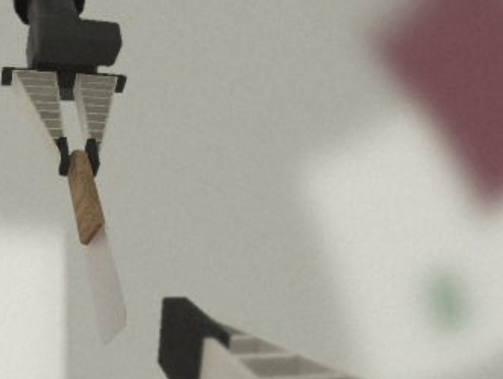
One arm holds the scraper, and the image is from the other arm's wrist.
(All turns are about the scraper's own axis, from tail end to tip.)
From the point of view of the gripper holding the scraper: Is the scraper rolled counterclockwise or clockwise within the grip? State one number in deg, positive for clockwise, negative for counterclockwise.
-17
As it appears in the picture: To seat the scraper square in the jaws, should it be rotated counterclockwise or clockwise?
Counterclockwise
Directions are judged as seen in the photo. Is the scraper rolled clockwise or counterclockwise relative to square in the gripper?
Clockwise
